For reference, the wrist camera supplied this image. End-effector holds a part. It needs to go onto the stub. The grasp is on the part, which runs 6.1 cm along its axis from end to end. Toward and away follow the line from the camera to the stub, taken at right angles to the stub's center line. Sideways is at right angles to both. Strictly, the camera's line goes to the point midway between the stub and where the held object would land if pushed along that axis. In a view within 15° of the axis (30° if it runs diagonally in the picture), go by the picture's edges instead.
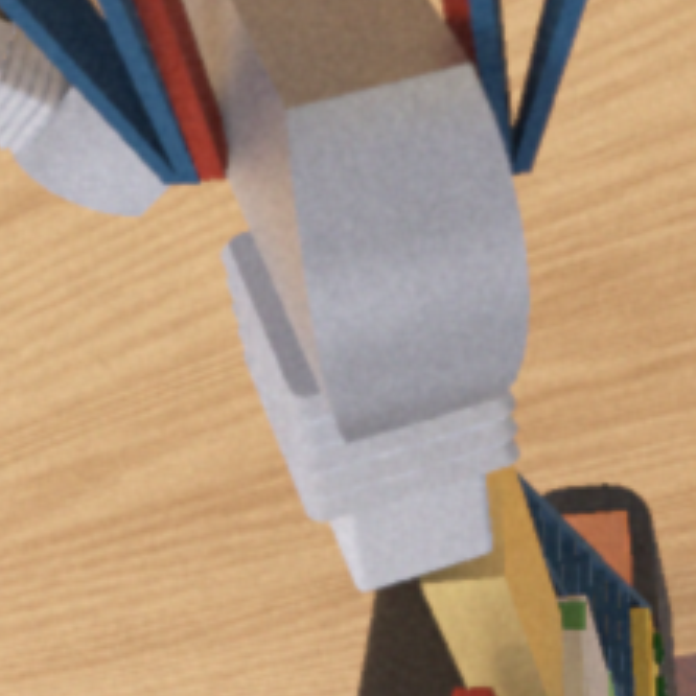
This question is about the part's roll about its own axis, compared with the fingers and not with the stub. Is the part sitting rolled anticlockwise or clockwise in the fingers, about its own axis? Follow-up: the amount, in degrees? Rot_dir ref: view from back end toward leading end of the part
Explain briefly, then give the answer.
Across its leading end, its midline runs from [326, 514] to [457, 474]
Square in the fingers, that would run from [323, 495] to [461, 492]
So it's rolled about 22° anticlockwise
Final answer: 22° anticlockwise

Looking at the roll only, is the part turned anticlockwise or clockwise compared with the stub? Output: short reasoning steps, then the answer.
Across its leading end, its midline runs from [326, 514] to [457, 474]
Matched to the stub, that would run from [323, 496] to [461, 492]
So it's rolled about 21° anticlockwise
Final answer: anticlockwise

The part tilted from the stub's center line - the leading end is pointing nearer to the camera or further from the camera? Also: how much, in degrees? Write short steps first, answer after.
If it were straight, the part would be seen about 32° from end-on
It's seen about 44° from end-on
Its back end leans 44 - 32 = 12° further from the camera, so its leading end points nearer to the camera
Final answer: 12° nearer

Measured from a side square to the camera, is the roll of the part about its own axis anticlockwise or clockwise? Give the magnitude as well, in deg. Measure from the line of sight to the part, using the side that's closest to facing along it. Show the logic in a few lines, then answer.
Across its leading end, its midline runs from [326, 514] to [457, 474]
Square to the camera, that would run from [323, 504] to [460, 483]
So it's rolled about 11° anticlockwise
Final answer: 11° anticlockwise

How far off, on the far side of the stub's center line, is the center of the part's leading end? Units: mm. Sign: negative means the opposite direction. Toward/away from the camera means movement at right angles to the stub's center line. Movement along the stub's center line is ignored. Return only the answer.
-0.8

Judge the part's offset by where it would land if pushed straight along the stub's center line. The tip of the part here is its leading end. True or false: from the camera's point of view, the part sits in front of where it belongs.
True

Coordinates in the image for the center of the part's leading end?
[392, 494]

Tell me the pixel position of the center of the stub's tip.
[462, 505]

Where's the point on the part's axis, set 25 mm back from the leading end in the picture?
[362, 309]

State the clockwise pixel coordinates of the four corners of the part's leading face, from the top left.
[295, 439], [421, 402], [495, 552], [359, 595]

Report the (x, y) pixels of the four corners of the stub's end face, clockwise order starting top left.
[422, 436], [502, 429], [504, 577], [420, 584]

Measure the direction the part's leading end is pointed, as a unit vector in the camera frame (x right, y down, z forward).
[0.04, 0.68, 0.74]

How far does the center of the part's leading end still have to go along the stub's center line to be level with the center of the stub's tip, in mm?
8.6 mm

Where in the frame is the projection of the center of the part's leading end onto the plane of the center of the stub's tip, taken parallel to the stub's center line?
[409, 533]

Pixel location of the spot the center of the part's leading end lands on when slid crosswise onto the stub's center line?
[447, 464]
